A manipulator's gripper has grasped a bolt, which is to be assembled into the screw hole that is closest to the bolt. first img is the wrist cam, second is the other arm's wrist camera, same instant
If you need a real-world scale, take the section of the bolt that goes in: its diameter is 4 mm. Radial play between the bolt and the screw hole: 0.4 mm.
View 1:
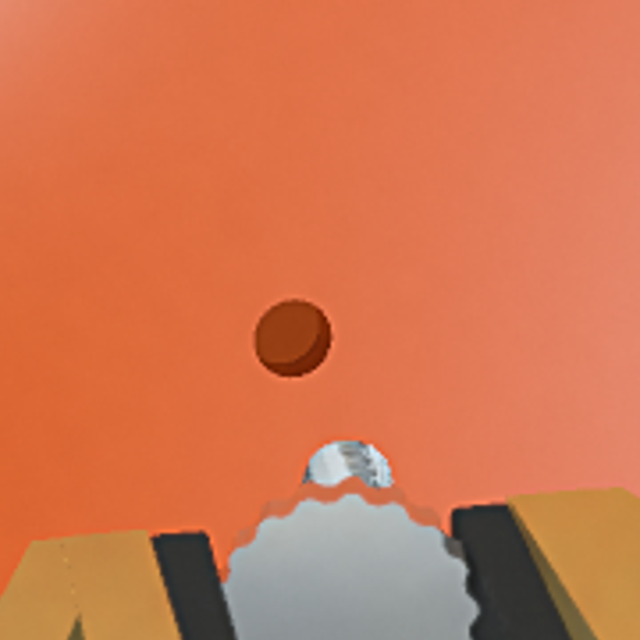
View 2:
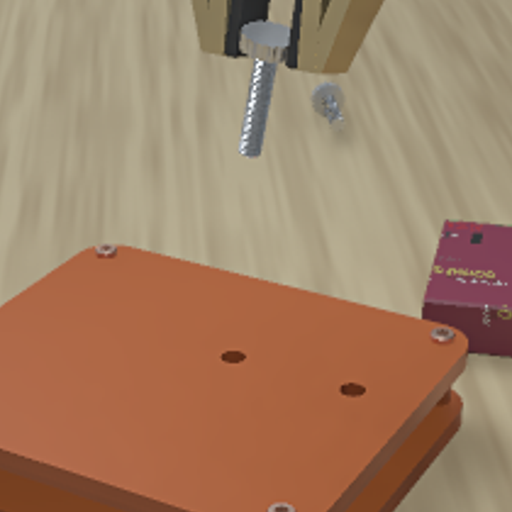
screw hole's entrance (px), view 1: (292, 338)
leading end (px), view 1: (347, 482)
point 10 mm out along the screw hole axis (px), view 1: (322, 373)
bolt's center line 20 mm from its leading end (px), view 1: (343, 611)
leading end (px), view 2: (249, 152)
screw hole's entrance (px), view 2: (233, 357)
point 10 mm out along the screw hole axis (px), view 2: (233, 309)
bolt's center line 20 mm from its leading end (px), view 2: (269, 43)
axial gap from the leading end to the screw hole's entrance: 42 mm
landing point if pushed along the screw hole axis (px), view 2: (248, 368)
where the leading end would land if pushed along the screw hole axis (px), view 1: (214, 308)

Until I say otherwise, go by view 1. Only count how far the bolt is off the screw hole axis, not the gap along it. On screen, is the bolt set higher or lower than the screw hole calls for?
higher

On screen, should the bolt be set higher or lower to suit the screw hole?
lower
